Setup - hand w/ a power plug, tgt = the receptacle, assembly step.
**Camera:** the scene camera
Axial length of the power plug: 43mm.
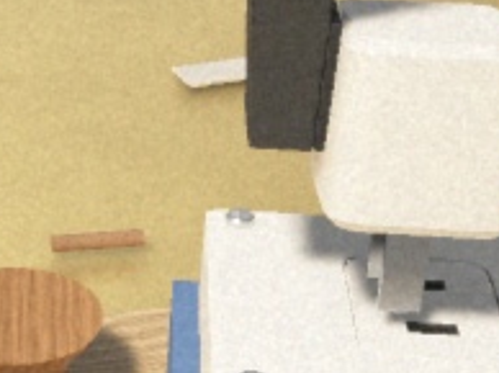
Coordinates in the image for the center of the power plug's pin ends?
(391, 294)

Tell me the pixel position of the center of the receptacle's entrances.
(426, 306)

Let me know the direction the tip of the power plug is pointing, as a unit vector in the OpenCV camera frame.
[-0.05, 0.91, 0.41]

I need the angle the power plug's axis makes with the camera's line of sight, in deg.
68 degrees

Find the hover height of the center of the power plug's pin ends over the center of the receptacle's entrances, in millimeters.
2.3 mm

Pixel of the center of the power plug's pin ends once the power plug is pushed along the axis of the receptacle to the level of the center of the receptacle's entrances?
(388, 307)

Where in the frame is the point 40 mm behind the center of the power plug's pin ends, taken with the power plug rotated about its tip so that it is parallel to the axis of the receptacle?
(433, 53)

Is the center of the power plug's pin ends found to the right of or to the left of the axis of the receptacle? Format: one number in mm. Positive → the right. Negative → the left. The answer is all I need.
-5.6

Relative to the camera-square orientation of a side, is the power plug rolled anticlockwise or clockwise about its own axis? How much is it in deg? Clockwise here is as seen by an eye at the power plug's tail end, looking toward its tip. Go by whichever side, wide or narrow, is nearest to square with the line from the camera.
anticlockwise, 12 degrees

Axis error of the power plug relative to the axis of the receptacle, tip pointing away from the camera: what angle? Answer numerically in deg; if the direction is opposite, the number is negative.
-9

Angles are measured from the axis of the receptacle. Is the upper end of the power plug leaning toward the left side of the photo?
Yes
